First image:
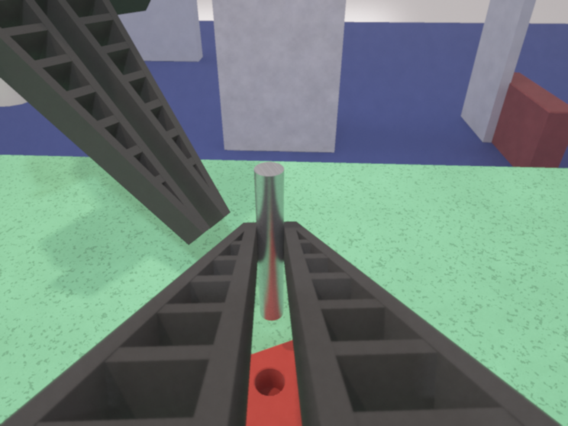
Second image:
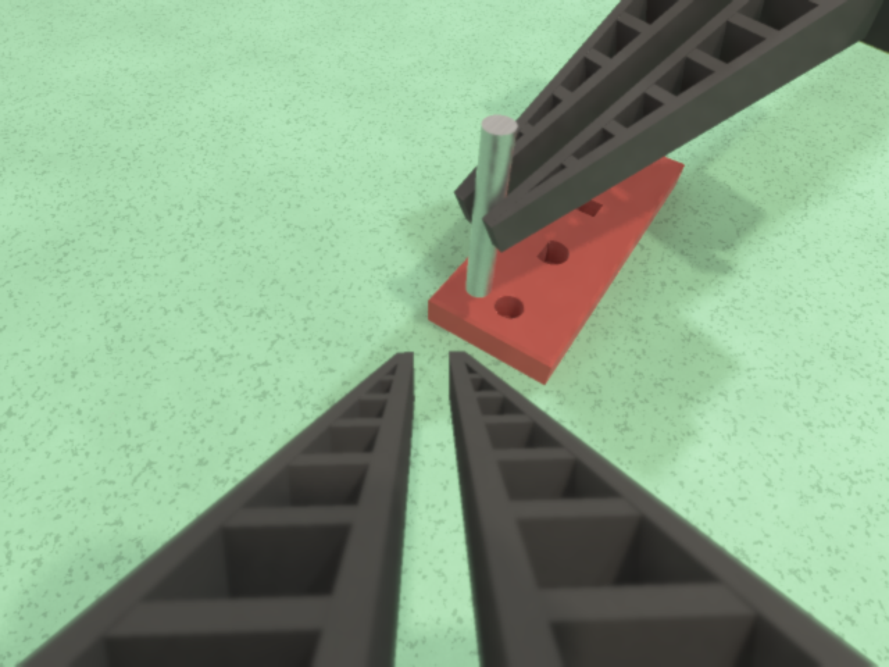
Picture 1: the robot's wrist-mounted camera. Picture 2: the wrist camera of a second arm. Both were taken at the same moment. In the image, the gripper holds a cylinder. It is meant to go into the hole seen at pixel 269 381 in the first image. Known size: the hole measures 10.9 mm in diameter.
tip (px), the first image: (271, 311)
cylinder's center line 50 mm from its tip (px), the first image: (269, 194)
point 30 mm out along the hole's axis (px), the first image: (268, 324)
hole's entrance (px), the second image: (509, 306)
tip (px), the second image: (478, 287)
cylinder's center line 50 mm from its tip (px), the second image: (495, 156)
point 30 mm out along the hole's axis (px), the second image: (521, 247)
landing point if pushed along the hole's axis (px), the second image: (474, 322)
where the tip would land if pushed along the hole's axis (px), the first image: (272, 345)
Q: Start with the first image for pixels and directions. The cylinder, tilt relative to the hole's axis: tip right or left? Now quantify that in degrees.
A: 0°
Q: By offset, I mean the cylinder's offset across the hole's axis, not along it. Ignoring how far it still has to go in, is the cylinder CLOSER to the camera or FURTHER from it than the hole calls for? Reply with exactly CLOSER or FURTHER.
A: FURTHER
